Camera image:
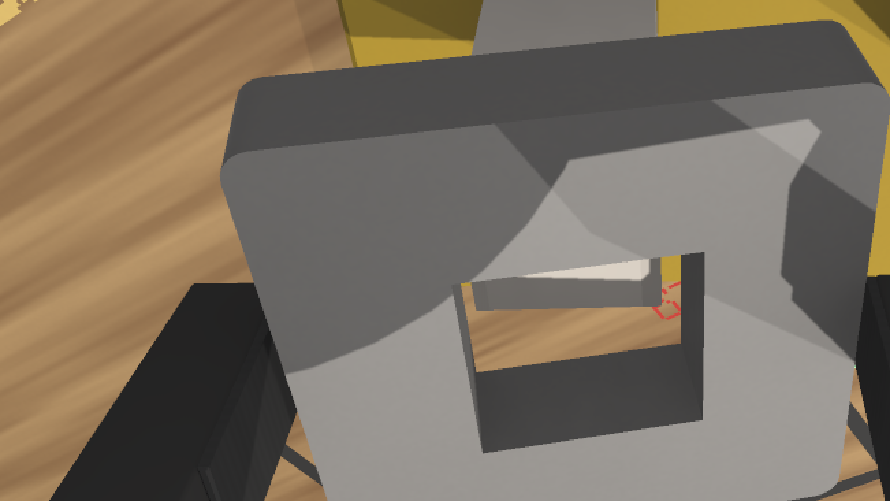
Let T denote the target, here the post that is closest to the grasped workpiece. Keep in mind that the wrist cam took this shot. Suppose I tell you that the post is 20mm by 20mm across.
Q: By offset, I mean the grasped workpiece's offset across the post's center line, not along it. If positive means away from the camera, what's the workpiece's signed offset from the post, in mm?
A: -1.5 mm

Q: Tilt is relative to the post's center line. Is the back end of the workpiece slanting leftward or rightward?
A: It slants rightward.

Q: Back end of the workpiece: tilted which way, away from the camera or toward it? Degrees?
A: Toward the camera, 4°

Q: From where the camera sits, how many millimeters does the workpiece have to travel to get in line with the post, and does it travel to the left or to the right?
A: 1.5 mm, to the left

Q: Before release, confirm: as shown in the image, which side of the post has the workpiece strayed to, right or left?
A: Right
